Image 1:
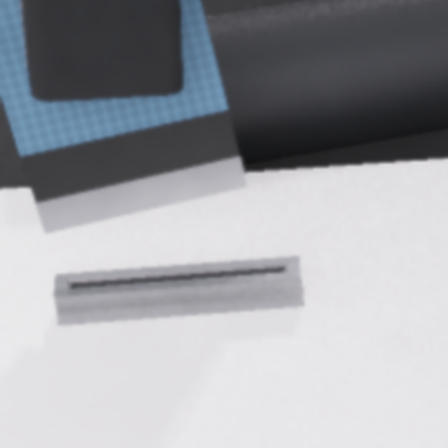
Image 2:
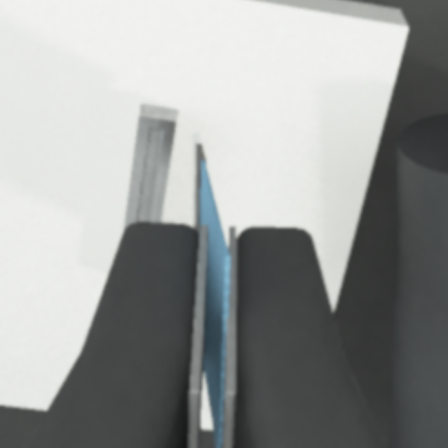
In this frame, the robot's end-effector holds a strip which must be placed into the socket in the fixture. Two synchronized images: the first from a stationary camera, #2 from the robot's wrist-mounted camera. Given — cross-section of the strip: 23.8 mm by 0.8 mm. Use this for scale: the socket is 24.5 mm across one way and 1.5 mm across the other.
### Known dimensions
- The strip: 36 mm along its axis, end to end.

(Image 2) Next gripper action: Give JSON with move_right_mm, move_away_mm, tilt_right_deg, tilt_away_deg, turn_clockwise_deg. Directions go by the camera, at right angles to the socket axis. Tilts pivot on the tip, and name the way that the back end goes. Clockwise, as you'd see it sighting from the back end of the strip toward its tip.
{"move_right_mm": -6.8, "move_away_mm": 2.7, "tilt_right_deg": -6, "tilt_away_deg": 7, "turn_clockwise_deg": 7}
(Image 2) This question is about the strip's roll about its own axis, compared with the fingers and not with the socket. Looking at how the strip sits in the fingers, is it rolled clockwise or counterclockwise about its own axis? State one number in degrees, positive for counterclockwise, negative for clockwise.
0
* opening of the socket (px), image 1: (178, 275)
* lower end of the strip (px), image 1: (146, 209)
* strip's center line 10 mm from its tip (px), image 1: (125, 131)
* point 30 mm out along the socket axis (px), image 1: (145, 42)
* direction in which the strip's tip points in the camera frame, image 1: [0.11, 0.84, 0.53]
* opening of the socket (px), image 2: (144, 211)
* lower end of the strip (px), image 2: (194, 218)
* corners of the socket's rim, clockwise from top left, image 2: (150, 130), (161, 131), (139, 285), (128, 284)
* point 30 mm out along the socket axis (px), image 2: (123, 345)
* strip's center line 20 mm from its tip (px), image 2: (209, 289)
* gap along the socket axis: 5.3 mm
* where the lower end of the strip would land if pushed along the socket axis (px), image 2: (196, 199)
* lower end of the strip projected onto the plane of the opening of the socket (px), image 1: (152, 247)
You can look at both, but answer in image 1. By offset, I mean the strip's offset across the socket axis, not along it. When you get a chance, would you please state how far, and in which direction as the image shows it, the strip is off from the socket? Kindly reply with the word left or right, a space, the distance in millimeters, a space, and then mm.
left 2.5 mm
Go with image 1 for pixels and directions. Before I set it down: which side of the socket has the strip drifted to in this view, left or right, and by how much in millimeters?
Left, 2.5 millimeters
